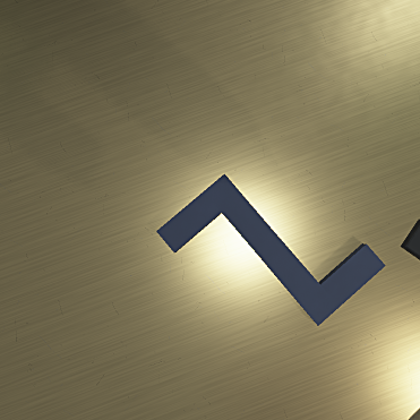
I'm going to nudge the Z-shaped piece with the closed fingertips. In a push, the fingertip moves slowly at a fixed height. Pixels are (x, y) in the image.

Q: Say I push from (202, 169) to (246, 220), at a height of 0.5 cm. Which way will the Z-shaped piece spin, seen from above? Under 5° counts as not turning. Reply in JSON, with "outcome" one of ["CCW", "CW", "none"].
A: {"outcome": "none"}
